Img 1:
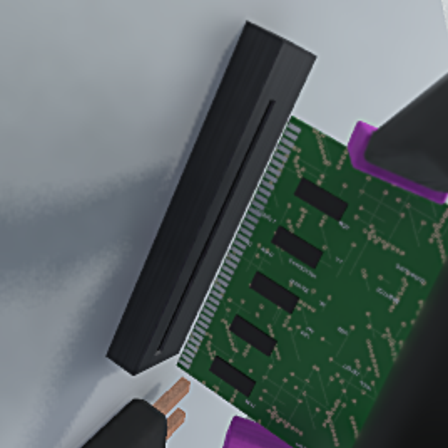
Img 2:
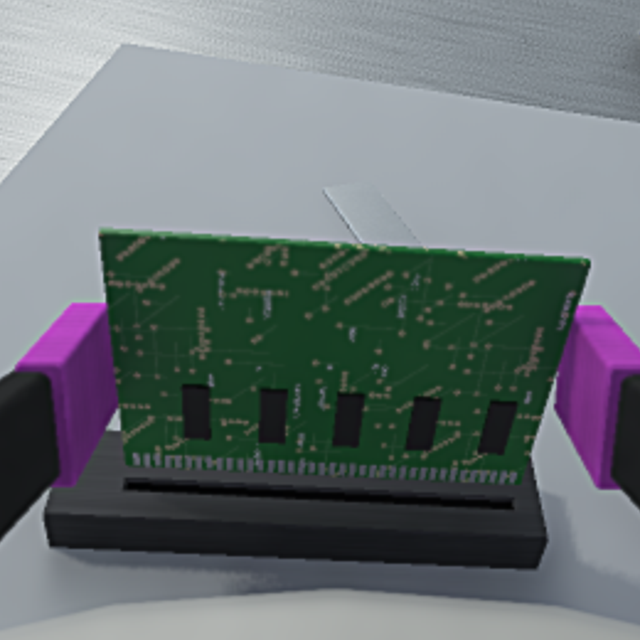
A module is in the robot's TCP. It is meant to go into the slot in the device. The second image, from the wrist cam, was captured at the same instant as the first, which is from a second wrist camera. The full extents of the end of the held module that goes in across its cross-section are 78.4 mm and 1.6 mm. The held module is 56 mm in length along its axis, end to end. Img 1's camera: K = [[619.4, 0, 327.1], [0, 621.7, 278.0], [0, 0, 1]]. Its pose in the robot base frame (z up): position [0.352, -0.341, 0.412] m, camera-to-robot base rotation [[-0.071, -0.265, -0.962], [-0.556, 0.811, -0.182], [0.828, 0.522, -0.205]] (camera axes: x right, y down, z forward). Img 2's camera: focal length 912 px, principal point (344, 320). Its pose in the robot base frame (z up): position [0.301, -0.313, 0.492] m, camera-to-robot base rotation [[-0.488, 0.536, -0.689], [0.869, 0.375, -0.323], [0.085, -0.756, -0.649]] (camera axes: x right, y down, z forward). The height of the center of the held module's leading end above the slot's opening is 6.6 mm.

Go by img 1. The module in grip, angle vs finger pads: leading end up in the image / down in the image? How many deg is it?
up, 4°

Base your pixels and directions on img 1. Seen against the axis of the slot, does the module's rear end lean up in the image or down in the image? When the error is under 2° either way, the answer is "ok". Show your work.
Leading end at (230, 249)
50 mm back along its center line: (387, 349)
If it were straight, that would be at (386, 350)
The difference has a component of 1.0 px up in the image
At about 3.94 px/mm, that's 1.0 / 3.94 = 0.3 mm
Its rear end leans asin(0.3 / 50) = 0° that way
=> ok
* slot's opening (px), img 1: (211, 236)
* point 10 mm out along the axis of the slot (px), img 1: (240, 255)
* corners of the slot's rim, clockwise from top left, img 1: (268, 106), (271, 107), (162, 348), (158, 350)
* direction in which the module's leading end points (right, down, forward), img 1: [-0.83, -0.52, 0.21]
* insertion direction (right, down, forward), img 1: [-0.83, -0.52, 0.21]
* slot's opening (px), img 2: (323, 494)
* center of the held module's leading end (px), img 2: (325, 472)
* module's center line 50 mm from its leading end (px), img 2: (345, 274)
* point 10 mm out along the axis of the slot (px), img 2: (326, 461)
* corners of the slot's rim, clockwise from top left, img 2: (133, 480), (507, 499), (509, 507), (131, 488)
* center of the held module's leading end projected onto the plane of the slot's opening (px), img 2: (323, 494)
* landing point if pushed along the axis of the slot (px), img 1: (211, 236)
